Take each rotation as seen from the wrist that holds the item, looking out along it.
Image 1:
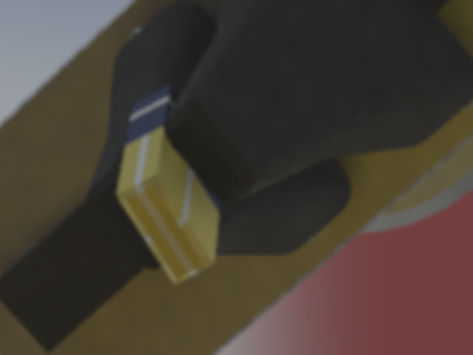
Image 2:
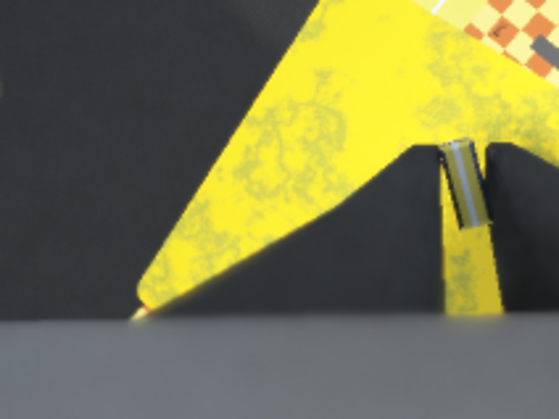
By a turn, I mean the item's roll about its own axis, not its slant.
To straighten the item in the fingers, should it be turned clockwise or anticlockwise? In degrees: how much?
clockwise, 14°
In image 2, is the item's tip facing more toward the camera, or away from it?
away
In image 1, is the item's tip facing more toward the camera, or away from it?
toward
